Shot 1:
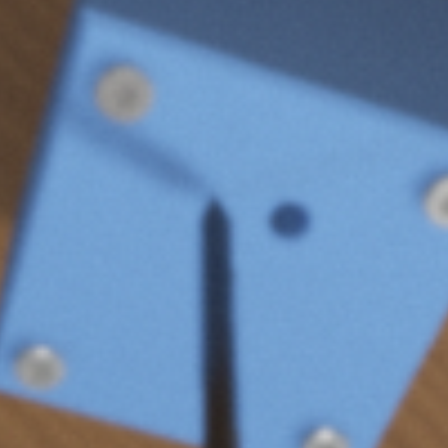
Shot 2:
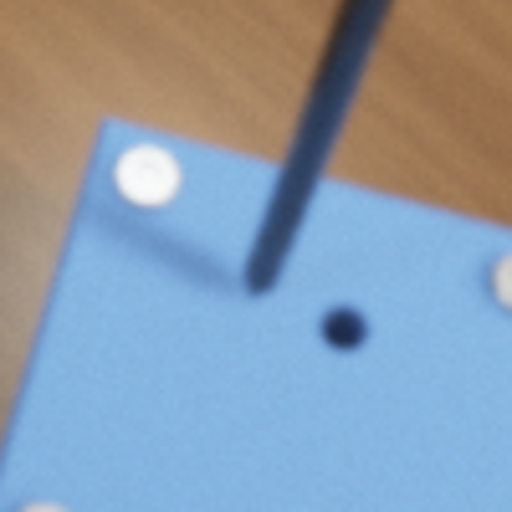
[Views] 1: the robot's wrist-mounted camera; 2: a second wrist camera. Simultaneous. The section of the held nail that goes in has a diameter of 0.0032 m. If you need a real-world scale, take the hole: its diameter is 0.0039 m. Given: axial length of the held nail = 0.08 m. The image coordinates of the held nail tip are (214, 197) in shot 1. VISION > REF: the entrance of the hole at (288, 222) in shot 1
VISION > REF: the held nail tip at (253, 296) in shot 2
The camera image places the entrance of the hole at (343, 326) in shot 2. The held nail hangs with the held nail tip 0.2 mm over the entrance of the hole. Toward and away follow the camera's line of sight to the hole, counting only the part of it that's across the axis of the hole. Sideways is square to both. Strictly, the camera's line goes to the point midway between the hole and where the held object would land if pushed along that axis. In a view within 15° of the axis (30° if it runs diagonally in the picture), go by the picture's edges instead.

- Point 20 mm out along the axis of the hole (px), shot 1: (291, 343)
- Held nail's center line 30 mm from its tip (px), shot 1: (219, 387)
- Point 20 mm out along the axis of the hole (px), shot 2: (384, 228)
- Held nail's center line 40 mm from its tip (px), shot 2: (342, 64)
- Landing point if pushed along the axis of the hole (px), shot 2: (252, 297)
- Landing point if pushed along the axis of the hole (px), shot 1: (214, 196)
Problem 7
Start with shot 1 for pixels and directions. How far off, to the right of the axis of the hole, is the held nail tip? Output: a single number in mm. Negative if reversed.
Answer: -7
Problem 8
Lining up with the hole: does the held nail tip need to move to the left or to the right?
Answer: Right
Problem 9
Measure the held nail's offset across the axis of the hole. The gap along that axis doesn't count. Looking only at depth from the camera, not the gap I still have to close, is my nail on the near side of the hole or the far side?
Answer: It's on the near side.
